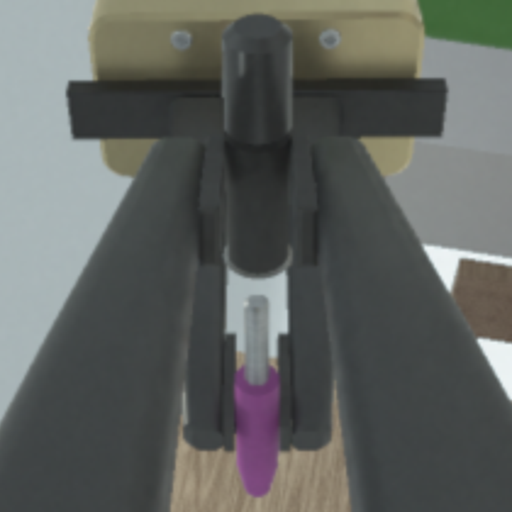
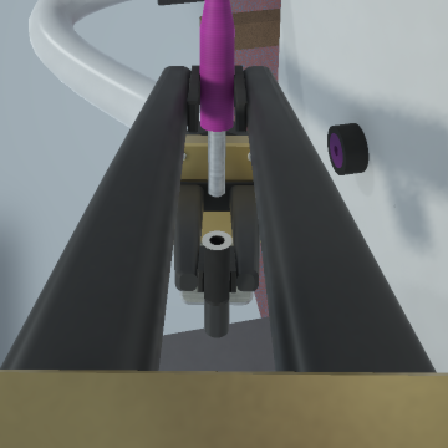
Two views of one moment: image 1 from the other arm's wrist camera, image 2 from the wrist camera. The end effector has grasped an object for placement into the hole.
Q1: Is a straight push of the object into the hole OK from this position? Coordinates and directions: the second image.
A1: No. Move the object 19.8 mm away from the camera. Then push it straight in.
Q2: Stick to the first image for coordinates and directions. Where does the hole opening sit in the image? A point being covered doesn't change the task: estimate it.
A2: (258, 254)
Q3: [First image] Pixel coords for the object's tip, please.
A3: (256, 300)
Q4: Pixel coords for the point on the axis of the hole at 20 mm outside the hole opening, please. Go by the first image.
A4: (258, 362)
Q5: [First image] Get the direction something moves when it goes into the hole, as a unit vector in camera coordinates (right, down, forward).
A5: [-0.02, -0.80, -0.60]
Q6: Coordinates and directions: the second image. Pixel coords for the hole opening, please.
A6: (217, 240)
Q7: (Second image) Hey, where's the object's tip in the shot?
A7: (216, 193)
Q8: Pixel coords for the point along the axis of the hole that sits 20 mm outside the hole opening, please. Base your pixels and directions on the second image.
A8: (217, 179)
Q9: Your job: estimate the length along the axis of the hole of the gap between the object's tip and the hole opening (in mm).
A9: 27.9 mm
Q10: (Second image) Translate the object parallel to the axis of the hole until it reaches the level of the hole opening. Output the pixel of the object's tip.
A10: (216, 289)
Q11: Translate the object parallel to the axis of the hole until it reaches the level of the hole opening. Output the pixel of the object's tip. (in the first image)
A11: (256, 159)
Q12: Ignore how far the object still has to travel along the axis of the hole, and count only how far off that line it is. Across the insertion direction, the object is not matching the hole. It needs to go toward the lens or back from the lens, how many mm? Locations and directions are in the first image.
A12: Toward the lens, 19.8 mm.
